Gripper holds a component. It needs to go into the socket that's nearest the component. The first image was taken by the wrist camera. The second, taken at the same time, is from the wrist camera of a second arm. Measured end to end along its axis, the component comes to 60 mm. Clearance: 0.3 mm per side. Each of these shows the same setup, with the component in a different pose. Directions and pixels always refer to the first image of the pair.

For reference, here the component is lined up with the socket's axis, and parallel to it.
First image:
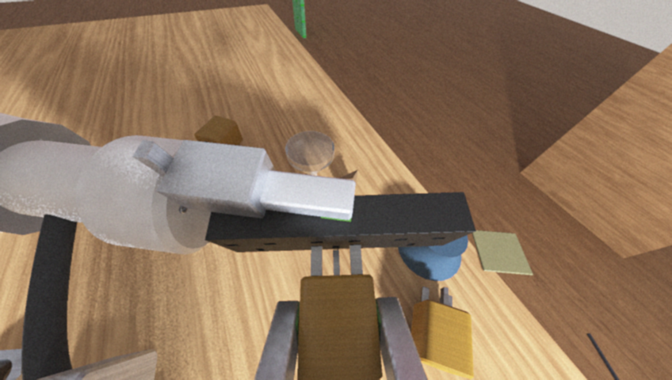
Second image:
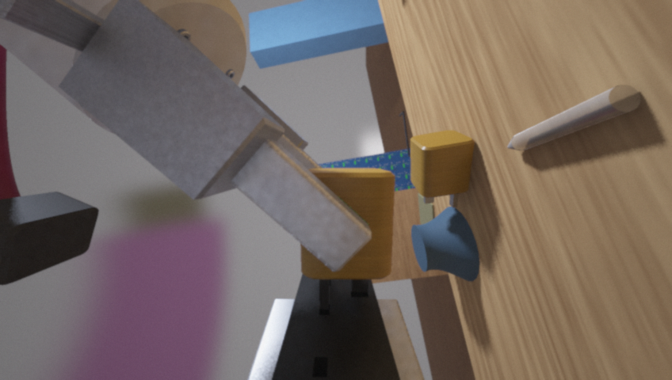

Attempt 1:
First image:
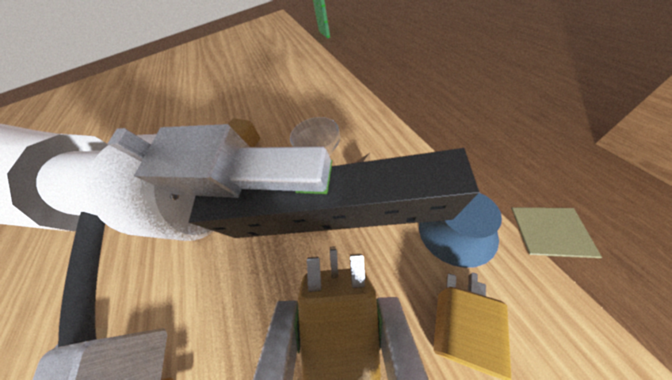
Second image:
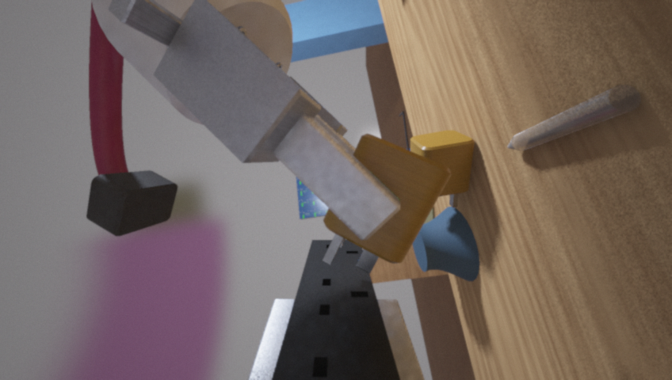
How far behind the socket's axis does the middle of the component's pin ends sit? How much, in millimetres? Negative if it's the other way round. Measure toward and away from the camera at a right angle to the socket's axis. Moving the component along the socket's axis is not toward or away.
2

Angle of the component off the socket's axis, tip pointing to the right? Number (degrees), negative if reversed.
-2.3

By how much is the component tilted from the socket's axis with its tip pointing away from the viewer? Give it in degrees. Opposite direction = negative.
-24.1

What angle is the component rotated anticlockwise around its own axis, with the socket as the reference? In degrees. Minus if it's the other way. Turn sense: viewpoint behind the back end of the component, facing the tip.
-14.7
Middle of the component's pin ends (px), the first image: (333, 251)
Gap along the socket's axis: 15 mm
